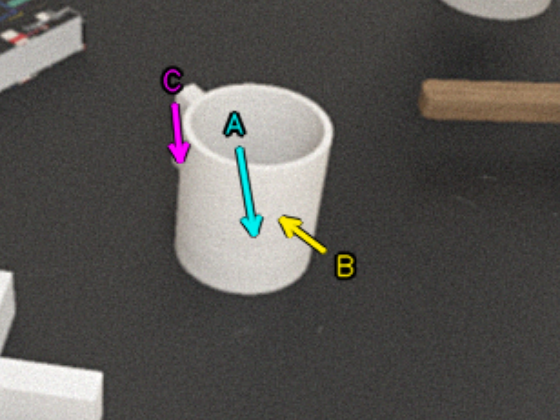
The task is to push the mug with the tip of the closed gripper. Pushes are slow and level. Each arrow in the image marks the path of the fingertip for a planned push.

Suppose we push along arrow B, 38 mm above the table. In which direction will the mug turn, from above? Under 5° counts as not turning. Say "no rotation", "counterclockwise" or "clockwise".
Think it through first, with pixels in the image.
The push goes from (323, 250) to (282, 220).
In the image, it goes mostly left.
The center of mass is at (241, 192). Projected to the push's height, it's at (242, 188).
The push's line passes through the center of mass.
Pushing left, through the center of mass, slides it with almost no turn.
Answer: no rotation
